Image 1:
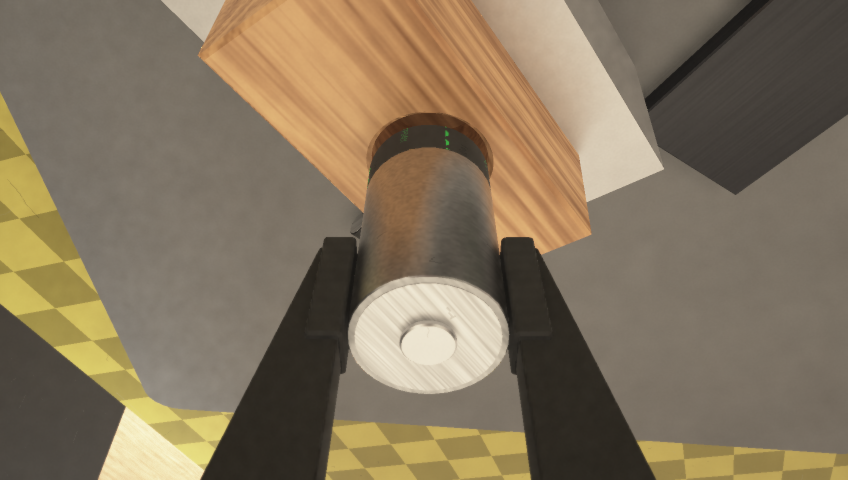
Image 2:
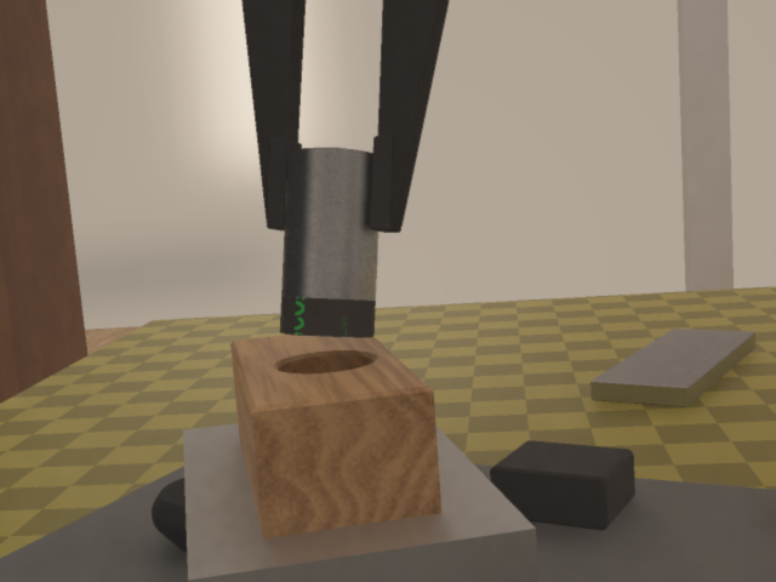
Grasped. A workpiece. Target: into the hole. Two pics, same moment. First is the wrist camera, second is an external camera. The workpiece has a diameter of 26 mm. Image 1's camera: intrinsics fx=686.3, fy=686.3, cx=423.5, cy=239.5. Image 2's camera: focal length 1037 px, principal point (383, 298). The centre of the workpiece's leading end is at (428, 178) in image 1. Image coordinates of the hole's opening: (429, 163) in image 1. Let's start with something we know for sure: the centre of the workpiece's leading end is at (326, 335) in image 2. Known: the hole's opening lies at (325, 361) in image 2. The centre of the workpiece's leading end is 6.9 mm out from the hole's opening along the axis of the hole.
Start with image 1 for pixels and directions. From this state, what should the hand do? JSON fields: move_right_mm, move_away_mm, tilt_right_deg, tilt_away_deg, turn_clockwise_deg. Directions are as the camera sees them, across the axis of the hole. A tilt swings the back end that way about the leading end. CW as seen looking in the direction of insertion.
{"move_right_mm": 0.0, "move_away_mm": 1.8, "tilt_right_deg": -2, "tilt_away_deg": 11, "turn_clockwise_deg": 0}
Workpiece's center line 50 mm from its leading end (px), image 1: (428, 340)
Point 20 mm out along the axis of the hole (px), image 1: (425, 227)
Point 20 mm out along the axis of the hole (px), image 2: (319, 289)
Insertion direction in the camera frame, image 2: [0.07, 0.99, 0.15]
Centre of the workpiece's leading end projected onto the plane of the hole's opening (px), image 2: (328, 360)
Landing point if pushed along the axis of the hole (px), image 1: (430, 157)
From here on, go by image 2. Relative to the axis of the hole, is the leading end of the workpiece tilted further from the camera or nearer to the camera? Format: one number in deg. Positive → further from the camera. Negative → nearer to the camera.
-9
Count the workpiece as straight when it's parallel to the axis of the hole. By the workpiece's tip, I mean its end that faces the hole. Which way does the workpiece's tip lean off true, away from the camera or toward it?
Toward
